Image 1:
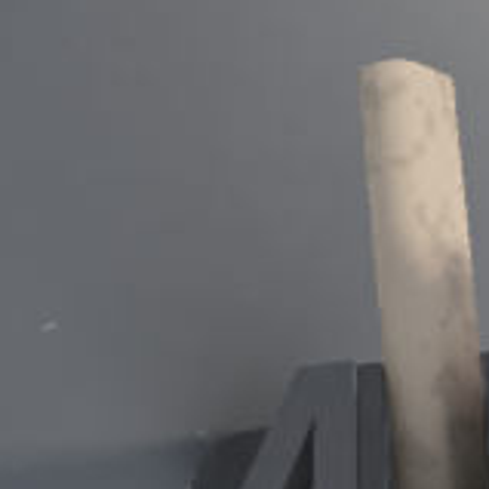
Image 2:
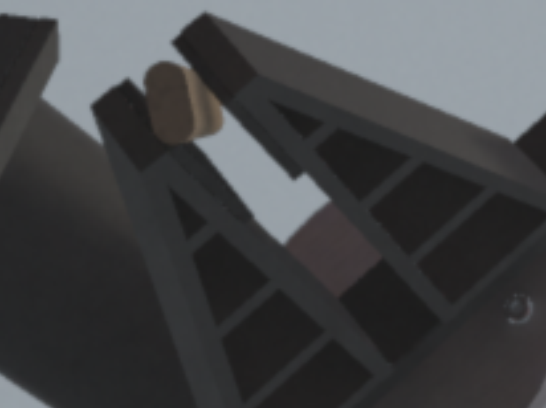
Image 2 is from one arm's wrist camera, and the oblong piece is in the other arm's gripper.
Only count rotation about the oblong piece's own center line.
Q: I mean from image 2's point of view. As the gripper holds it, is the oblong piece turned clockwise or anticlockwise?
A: clockwise

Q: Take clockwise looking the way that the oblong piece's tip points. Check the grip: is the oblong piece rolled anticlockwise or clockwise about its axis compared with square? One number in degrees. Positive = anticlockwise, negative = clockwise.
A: 28

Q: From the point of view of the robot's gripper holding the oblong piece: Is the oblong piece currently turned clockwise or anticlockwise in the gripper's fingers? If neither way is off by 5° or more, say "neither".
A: anticlockwise

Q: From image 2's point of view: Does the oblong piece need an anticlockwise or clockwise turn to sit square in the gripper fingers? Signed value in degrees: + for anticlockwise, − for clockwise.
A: 28
